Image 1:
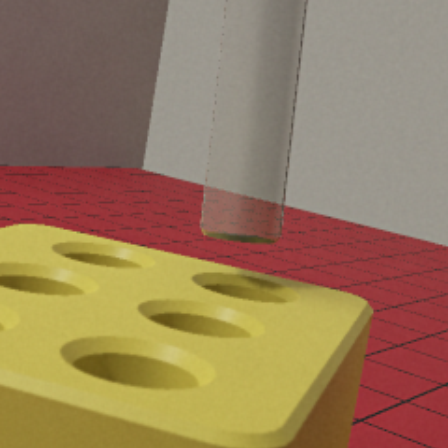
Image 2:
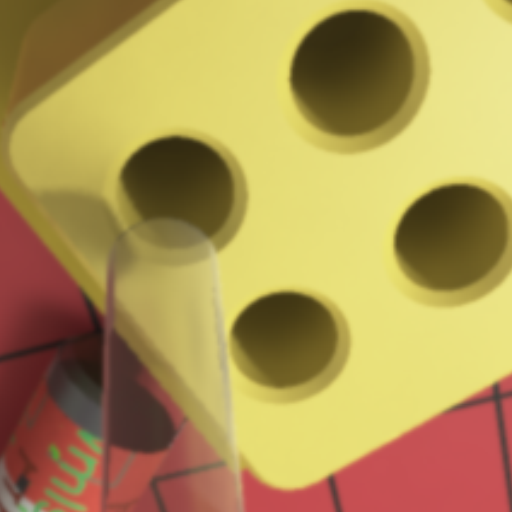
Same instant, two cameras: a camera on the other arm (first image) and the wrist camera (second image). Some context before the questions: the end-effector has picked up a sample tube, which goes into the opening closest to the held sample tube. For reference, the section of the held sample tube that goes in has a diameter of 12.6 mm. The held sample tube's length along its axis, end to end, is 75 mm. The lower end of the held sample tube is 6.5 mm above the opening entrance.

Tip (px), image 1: (239, 237)
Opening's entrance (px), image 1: (245, 287)
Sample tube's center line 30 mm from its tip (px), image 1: (261, 45)
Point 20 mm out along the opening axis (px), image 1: (267, 157)
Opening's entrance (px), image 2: (175, 199)
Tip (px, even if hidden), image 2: (162, 264)
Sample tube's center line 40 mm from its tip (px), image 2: (171, 492)
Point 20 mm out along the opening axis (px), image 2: (180, 277)
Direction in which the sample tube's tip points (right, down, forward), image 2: [-0.03, -0.67, 0.74]
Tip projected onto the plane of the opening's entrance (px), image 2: (161, 240)
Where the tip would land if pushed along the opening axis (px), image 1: (232, 278)
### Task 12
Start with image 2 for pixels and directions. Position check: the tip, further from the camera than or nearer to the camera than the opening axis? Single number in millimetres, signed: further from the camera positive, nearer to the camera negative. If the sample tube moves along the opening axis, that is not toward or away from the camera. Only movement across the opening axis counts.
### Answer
4.9
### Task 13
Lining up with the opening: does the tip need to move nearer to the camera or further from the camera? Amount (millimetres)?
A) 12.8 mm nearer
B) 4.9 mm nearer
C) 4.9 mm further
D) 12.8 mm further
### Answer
B
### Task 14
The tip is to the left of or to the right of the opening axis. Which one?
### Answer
Left
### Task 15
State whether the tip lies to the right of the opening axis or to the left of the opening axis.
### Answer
Left
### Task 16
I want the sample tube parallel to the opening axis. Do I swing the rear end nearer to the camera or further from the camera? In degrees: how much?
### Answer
Nearer, 5°
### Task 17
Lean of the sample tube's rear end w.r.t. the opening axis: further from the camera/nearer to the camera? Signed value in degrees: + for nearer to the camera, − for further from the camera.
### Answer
-5
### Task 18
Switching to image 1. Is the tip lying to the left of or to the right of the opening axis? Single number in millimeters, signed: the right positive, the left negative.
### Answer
-2.2
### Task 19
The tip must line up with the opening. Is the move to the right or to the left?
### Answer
Right
